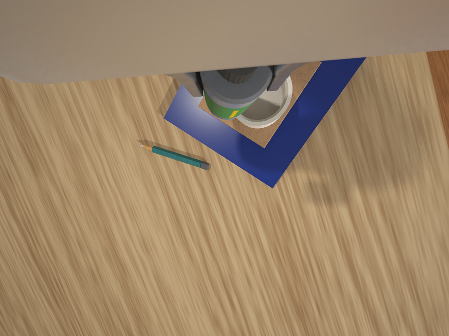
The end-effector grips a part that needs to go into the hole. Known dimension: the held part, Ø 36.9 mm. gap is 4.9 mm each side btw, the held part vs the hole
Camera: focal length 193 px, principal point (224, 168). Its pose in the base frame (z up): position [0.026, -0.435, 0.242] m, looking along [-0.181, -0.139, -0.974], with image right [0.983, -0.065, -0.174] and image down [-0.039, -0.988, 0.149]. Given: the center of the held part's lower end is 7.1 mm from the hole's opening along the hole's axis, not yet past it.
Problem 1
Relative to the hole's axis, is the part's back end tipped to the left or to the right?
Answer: right
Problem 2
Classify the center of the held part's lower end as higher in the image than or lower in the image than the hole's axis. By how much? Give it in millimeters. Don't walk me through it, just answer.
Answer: lower, 5.5 mm
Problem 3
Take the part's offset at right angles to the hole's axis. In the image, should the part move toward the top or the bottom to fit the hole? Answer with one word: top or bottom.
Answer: top
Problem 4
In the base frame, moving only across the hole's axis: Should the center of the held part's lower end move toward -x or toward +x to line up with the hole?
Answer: +x
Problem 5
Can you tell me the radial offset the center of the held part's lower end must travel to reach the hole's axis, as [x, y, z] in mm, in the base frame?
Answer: [26.8, 3.7, 0.0]
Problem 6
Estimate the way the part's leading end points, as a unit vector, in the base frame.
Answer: [-0.23, 0.00, -0.97]
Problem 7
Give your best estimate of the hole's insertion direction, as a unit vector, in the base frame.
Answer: [0.00, 0.00, -1.00]
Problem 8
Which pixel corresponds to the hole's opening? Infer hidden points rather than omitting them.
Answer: (258, 92)
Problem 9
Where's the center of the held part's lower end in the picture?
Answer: (226, 98)
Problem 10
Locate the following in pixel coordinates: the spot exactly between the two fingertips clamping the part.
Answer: (234, 82)
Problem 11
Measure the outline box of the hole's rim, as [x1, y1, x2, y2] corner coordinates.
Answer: [231, 63, 285, 119]
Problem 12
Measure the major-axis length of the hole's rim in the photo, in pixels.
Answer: 57 px
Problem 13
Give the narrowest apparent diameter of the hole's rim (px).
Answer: 53 px
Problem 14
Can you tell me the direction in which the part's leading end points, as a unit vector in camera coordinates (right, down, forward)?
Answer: [-0.06, -0.14, 0.99]
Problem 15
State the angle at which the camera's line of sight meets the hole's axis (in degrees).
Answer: 13°
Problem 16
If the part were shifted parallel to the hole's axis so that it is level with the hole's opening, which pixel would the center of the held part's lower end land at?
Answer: (228, 99)
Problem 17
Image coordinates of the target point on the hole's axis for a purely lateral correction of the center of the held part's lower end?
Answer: (258, 90)
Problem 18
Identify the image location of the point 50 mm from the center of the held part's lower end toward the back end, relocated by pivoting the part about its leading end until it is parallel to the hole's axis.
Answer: (213, 81)
